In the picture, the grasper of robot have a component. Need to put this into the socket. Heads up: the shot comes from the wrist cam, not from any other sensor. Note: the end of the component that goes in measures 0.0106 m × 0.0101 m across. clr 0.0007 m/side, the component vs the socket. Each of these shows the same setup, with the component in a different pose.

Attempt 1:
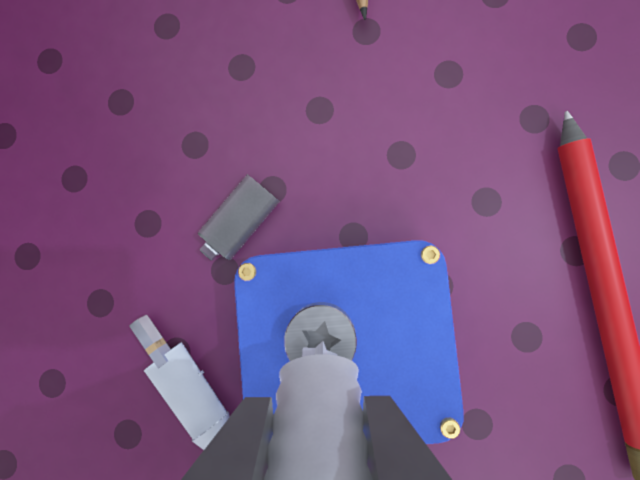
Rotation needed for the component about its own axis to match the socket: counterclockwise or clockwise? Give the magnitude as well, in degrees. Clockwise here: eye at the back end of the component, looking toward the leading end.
counterclockwise, 0.9 deg

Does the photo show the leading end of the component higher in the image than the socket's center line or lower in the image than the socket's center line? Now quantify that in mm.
lower, 2 mm

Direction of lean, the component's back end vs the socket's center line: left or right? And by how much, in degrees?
right, 2.8 deg

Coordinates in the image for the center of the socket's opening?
(320, 341)

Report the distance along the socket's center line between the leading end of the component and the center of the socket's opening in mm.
Unclear when looking along the axis: roughly 6 to 19 mm. A look from the side would settle it.

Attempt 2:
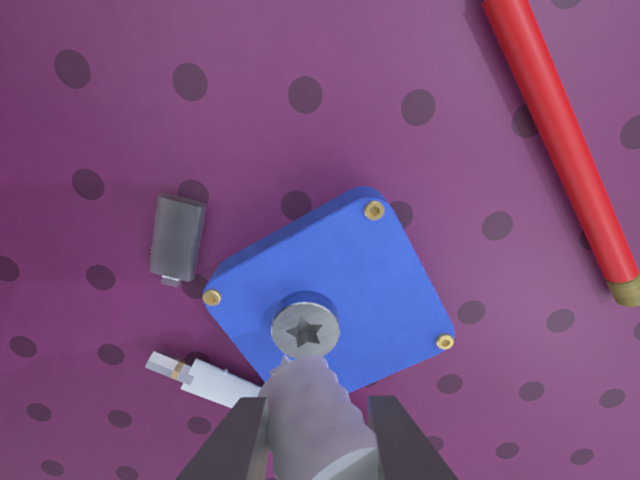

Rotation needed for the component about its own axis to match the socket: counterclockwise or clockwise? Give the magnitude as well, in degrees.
counterclockwise, 3.0 deg

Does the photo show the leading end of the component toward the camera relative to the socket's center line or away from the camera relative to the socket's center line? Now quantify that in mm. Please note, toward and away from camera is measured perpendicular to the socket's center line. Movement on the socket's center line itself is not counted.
away, 2 mm

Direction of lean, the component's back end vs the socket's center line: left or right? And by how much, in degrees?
right, 17.2 deg

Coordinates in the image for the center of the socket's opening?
(305, 332)

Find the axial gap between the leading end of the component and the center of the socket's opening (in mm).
17 mm

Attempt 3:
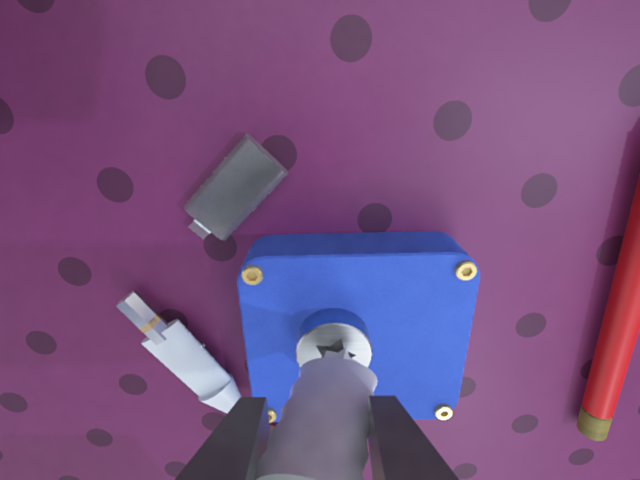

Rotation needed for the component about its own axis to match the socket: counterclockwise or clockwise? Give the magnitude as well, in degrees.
clockwise, 2.9 deg

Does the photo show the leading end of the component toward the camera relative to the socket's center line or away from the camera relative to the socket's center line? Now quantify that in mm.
toward, 1 mm

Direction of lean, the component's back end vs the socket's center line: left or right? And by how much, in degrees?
left, 13.1 deg

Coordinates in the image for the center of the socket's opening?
(334, 355)

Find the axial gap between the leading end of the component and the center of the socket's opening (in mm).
3 mm

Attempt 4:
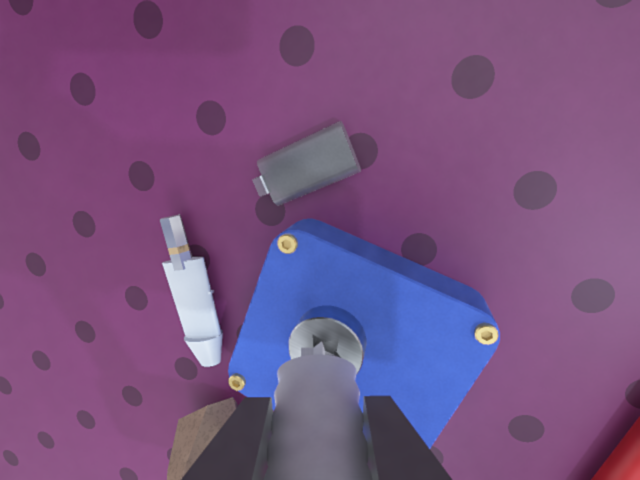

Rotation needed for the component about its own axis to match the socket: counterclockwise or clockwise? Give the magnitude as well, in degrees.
clockwise, 21.7 deg

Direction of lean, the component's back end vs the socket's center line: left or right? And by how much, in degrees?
right, 15.4 deg

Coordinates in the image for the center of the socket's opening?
(324, 352)

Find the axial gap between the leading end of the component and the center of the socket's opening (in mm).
3 mm

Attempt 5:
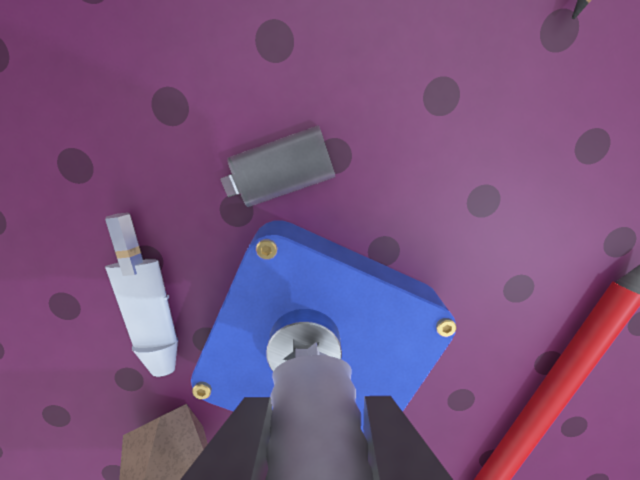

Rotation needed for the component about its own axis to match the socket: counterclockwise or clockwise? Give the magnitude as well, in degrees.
clockwise, 26.9 deg

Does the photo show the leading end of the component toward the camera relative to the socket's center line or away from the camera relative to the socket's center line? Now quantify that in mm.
toward, 3 mm

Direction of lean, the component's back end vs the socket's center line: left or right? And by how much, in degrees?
right, 3.2 deg

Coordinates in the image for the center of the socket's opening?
(304, 355)

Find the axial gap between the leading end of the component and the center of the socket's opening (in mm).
4 mm

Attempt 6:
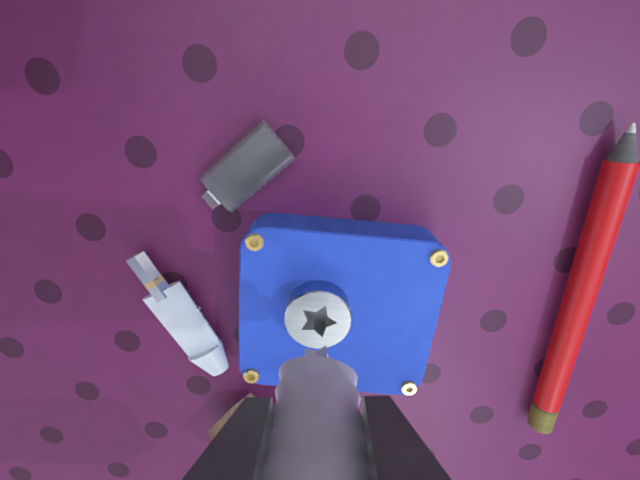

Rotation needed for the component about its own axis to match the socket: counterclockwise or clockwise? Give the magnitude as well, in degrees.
counterclockwise, 3.1 deg

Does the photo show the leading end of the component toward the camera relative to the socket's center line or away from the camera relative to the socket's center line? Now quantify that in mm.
away, 1 mm

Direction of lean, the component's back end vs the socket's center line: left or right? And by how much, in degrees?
right, 0.3 deg

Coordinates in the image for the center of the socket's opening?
(318, 321)

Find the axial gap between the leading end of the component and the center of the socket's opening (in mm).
19 mm

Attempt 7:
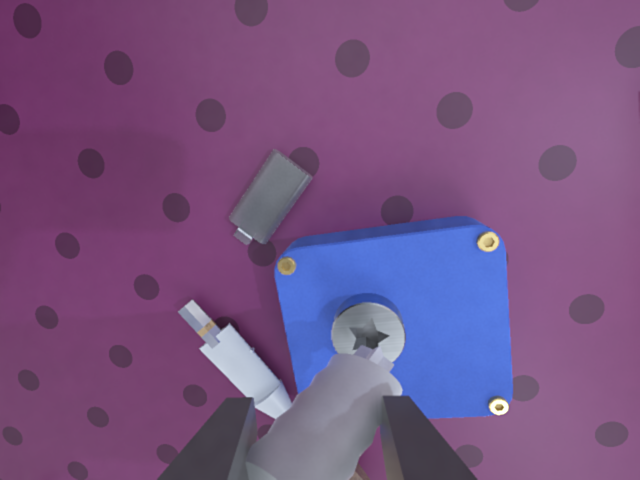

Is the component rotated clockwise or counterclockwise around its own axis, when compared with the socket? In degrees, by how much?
clockwise, 3.7 deg

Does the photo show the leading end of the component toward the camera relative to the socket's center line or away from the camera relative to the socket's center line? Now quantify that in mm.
0 mm

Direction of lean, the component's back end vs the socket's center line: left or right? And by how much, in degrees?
left, 29.1 deg

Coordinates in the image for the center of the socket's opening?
(368, 337)

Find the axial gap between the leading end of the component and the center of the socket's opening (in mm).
12 mm

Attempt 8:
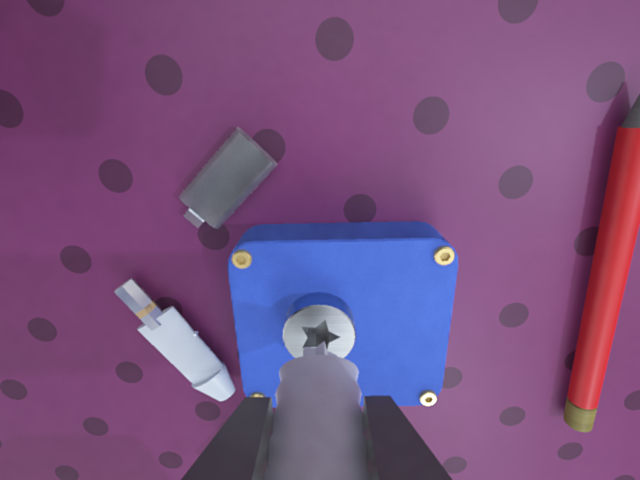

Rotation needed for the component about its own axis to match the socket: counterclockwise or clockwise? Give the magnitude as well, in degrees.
0.0 deg

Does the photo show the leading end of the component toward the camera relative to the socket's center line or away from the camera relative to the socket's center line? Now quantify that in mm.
0 mm

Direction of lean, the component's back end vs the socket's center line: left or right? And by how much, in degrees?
0.0 deg

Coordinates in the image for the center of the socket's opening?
(319, 337)

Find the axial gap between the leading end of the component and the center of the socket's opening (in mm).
9 mm
